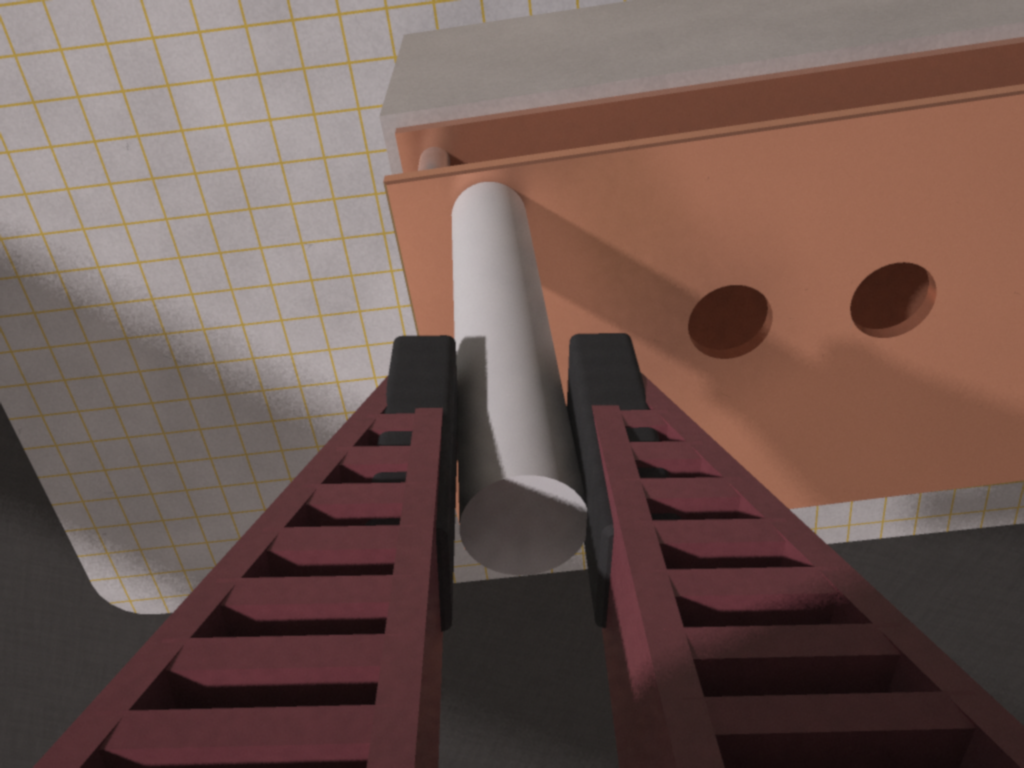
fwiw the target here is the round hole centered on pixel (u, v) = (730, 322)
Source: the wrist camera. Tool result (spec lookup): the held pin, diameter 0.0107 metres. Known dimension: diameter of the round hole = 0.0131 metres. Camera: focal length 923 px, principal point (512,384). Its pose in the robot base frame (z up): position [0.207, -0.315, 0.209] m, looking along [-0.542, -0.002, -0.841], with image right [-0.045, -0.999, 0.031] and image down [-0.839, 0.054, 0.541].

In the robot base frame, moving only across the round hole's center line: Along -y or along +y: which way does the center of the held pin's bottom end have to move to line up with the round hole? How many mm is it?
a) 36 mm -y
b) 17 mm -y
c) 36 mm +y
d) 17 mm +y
a

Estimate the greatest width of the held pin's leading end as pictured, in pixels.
74

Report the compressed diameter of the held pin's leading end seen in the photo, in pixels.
70

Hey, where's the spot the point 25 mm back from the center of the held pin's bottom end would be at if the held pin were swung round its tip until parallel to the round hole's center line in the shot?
(491,298)

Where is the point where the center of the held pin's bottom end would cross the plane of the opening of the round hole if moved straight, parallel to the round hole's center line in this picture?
(489,216)

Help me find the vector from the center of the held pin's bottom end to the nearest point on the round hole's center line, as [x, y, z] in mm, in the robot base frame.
[-19.6, -36.3, 0.0]

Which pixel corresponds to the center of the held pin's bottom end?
(489,217)

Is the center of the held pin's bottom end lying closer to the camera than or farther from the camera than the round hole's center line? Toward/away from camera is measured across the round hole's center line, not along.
Closer

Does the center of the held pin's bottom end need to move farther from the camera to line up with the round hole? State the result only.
Yes

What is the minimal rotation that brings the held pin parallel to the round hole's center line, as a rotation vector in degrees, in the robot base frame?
[-2, -1, 0]

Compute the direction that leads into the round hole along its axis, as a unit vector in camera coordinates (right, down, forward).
[-0.03, -0.54, 0.84]

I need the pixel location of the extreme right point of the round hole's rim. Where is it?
(772,310)

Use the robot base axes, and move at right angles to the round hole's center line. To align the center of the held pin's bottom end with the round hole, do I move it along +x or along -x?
-x

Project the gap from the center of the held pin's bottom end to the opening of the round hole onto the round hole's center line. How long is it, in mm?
0 mm

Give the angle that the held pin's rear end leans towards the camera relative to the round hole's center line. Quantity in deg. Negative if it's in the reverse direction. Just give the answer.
0

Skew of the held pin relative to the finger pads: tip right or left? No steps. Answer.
Left

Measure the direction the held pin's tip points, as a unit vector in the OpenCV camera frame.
[-0.06, -0.53, 0.85]

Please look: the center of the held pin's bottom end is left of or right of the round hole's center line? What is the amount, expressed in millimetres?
30 mm left

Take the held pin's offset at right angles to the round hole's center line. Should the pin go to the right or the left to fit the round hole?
It should go to the right.

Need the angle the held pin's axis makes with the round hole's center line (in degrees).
2
